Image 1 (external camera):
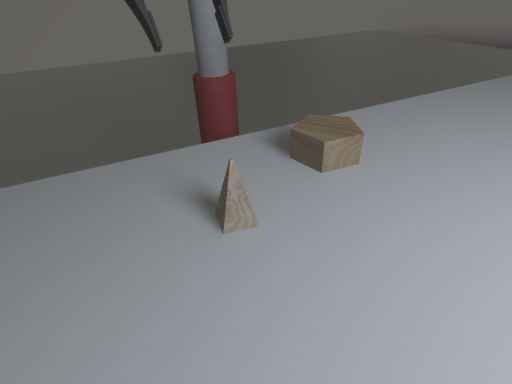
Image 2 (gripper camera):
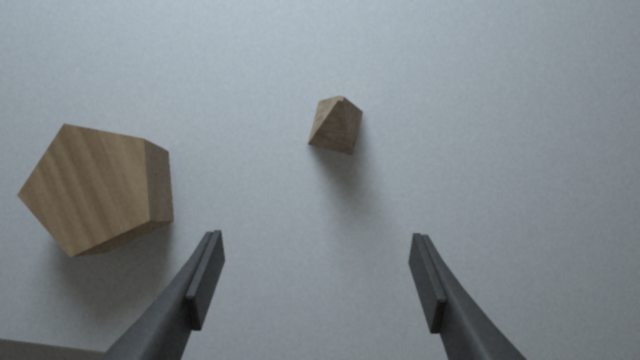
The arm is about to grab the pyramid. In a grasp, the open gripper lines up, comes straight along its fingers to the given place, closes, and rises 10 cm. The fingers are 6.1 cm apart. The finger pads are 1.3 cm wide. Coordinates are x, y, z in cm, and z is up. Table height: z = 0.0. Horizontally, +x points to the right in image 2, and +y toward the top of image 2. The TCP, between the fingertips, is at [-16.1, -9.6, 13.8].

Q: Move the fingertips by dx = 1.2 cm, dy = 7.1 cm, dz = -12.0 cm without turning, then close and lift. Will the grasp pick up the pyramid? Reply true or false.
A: true

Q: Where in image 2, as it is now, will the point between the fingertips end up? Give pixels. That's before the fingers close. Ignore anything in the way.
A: [334, 130]

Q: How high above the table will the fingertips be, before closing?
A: 1.8 cm
